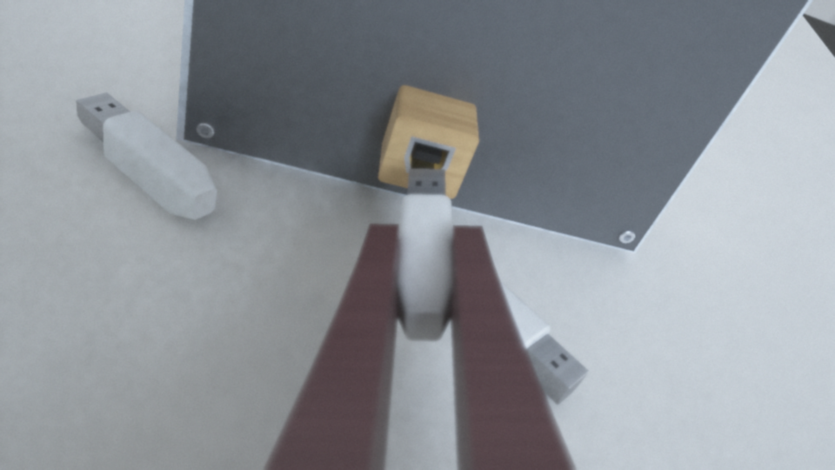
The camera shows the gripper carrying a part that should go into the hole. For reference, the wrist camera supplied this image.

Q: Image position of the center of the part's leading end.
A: (426, 181)
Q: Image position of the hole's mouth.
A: (427, 159)
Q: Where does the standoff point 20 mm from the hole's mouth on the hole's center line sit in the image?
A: (426, 213)
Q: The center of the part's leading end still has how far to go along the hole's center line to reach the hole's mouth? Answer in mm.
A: 8.9 mm
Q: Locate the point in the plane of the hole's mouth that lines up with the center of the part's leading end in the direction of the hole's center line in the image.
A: (427, 159)
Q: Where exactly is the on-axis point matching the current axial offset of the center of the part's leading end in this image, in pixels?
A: (427, 181)
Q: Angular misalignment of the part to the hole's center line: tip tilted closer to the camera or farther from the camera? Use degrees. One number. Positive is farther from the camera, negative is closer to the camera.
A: 0
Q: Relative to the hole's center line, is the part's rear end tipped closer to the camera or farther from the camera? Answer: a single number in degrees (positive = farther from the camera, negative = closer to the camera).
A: 0
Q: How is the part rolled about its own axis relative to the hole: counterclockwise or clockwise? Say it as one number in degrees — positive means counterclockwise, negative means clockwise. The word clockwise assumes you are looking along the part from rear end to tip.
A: 16
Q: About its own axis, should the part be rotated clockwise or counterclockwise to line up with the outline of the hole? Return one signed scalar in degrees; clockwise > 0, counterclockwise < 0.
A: 16
